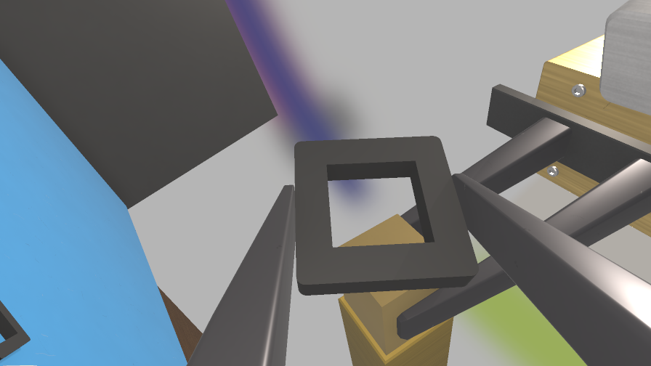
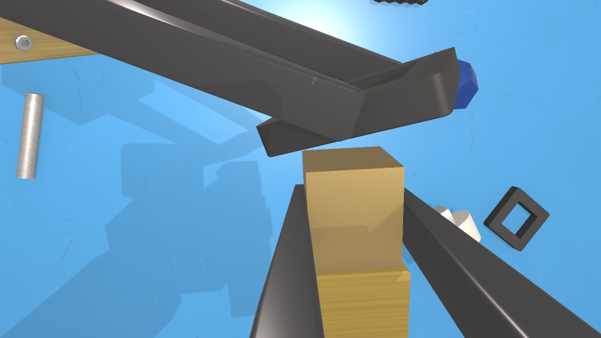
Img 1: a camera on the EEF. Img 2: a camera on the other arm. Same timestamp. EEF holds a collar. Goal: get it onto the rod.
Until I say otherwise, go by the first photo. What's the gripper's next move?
Swing the collar's tail end 9° left and 14° away from the camera, pivoting on its leading end. Roll it 28° counterclockwise, as seen from its tail end. Shift the collar 3.8 mm right and 5.0 mm toward the camera. Then slide it straight on.
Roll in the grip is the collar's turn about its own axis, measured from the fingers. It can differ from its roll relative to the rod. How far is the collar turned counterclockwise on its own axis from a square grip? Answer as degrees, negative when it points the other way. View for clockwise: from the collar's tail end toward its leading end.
0
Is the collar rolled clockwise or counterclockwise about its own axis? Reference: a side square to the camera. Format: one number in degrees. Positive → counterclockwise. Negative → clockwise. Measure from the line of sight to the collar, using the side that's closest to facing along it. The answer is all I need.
18
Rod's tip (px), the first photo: [390, 255]
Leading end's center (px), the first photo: [373, 215]
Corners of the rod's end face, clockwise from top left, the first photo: [334, 248], [397, 213], [451, 262], [381, 307]
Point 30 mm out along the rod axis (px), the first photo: [386, 175]
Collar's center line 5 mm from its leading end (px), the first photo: [375, 206]
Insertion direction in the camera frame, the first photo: [0.14, 0.75, 0.64]
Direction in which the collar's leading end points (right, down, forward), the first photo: [0.00, 0.57, 0.82]
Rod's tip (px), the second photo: [347, 157]
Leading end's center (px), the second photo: [370, 113]
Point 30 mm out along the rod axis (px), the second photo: [345, 38]
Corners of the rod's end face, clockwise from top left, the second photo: [301, 150], [379, 146], [404, 166], [305, 172]
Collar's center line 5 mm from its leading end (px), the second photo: [364, 95]
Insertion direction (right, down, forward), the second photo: [0.05, 0.96, 0.27]
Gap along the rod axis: 11.3 mm
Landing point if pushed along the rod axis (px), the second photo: [370, 156]
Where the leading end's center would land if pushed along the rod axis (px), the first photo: [376, 242]
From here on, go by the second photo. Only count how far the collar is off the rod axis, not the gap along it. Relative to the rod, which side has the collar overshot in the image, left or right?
Right
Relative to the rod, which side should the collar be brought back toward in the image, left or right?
Left
